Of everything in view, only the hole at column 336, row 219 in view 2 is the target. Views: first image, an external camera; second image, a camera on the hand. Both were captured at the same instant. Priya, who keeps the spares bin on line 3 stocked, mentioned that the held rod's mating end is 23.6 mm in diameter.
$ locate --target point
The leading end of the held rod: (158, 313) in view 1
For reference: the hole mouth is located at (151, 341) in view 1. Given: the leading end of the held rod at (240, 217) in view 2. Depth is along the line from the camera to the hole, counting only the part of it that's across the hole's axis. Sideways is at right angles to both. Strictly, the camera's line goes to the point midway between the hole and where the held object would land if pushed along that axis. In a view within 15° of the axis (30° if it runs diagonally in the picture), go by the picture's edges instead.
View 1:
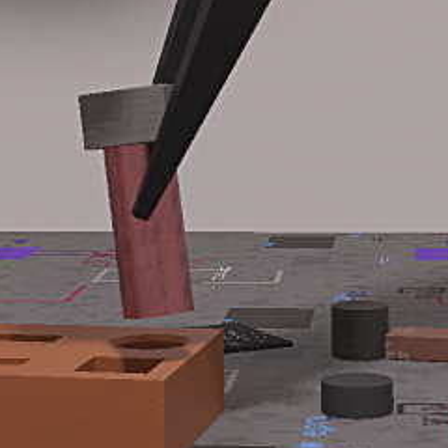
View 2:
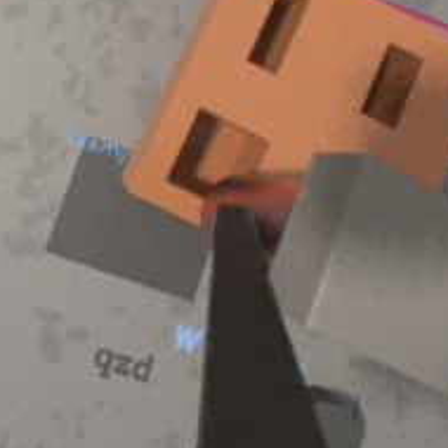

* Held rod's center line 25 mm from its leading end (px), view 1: (149, 237)
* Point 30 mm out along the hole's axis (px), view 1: (150, 255)
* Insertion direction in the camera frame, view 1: [0.01, 1.00, 0.03]
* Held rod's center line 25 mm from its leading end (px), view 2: (279, 230)
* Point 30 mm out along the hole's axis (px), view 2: (385, 244)
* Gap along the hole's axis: 16 mm
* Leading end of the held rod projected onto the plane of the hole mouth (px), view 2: (226, 206)
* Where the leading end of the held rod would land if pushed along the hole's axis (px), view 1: (159, 361)

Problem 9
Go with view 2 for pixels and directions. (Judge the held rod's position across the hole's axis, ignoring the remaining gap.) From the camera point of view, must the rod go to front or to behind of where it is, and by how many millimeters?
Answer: To behind, 32 mm

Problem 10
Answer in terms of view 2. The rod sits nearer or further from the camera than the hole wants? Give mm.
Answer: Nearer, 32 mm.

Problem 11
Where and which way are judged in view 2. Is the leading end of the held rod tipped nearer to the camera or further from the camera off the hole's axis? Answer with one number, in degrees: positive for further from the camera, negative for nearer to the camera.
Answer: -3

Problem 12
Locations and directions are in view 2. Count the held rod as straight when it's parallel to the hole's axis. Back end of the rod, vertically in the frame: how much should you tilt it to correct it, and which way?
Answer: 8°, down

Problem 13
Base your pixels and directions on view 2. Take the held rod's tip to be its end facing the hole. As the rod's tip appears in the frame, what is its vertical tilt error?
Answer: Tip tilted down

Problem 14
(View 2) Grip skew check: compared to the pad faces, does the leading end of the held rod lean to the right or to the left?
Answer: Left
